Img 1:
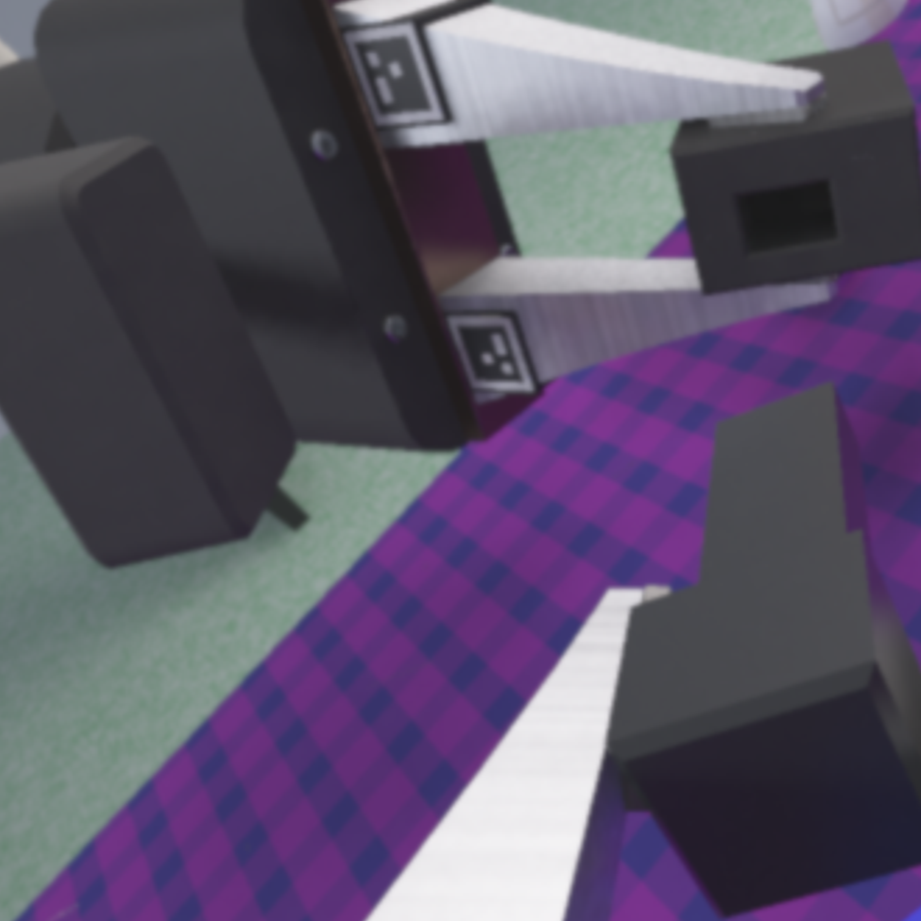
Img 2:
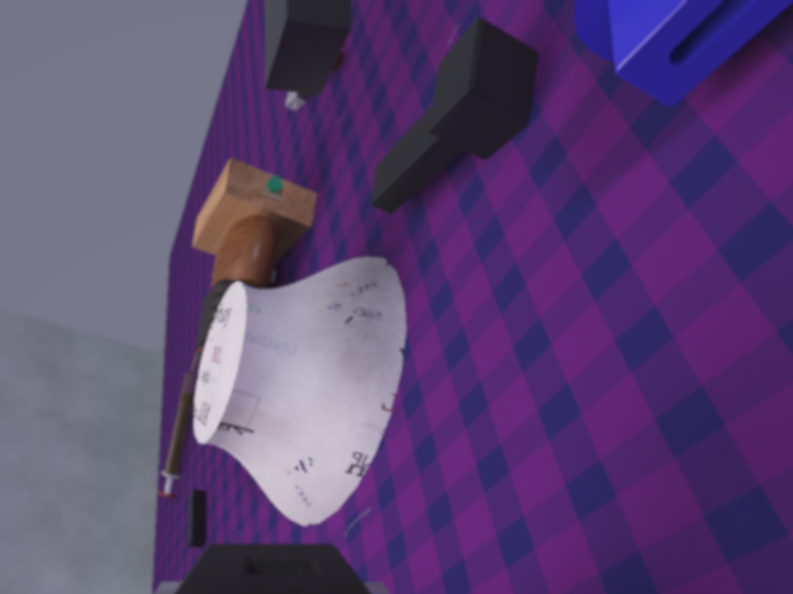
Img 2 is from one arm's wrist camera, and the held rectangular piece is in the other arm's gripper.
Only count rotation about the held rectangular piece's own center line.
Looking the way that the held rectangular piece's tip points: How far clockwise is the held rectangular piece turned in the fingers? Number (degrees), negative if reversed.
-22

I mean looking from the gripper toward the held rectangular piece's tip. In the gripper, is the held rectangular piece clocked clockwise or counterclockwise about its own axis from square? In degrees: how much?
counterclockwise, 22°
